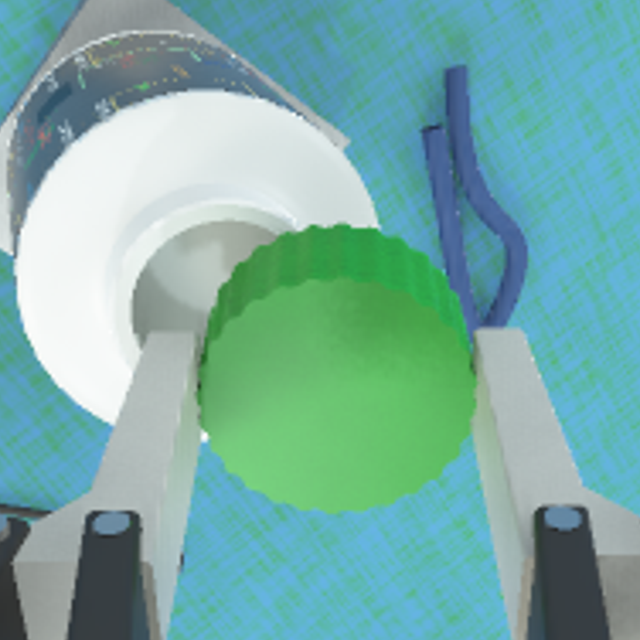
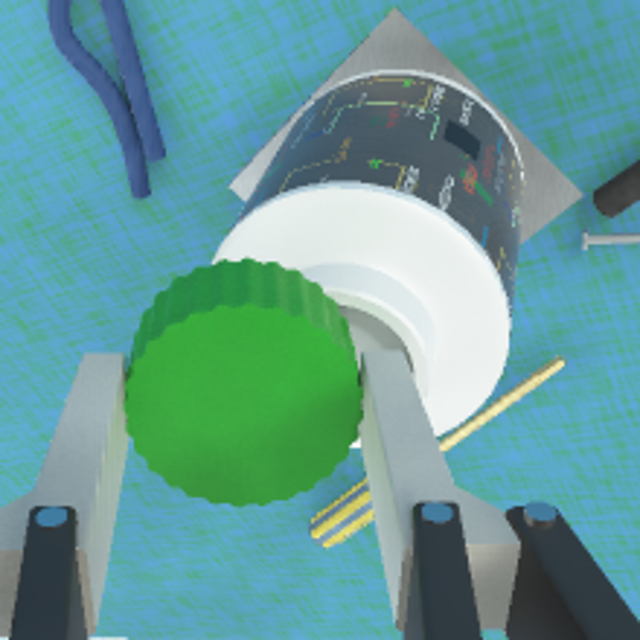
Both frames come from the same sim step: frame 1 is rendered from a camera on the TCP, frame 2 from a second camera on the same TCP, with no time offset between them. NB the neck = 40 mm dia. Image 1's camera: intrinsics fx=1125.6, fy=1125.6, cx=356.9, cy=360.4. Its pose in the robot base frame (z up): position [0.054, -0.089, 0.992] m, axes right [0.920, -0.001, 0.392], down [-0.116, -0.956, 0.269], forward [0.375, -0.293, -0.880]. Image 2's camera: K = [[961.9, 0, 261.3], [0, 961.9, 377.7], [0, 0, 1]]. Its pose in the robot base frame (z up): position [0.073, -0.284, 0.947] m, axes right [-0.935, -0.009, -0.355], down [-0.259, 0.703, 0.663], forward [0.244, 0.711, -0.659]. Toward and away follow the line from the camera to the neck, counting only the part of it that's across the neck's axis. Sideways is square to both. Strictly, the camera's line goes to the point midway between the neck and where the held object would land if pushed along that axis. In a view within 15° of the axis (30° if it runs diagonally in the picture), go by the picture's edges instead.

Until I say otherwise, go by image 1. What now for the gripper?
Tilt the held cap's back end 17 degrees right, pivoting on its leading end. Shift the held cap 14.1 mm left and 13.1 mm to the near side. Then push it straight on.
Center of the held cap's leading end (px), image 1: [336, 341]
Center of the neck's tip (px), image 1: [223, 308]
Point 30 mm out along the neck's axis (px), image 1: [260, 379]
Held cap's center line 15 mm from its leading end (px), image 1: [337, 386]
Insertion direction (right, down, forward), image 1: [-0.29, -0.41, 0.86]
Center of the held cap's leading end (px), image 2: [243, 359]
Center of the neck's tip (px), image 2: [337, 369]
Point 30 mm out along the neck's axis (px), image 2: [307, 459]
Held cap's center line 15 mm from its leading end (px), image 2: [243, 398]
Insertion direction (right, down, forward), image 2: [0.25, -0.58, 0.77]
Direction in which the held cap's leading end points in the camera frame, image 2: [-0.02, -0.52, 0.86]
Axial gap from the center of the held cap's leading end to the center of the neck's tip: 8.8 mm
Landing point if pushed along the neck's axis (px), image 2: [254, 336]
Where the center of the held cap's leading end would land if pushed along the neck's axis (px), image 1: [323, 323]
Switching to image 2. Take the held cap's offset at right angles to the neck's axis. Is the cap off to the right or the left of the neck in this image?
The left
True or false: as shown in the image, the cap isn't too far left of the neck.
False
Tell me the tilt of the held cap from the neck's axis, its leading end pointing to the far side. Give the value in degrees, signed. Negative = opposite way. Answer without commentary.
10
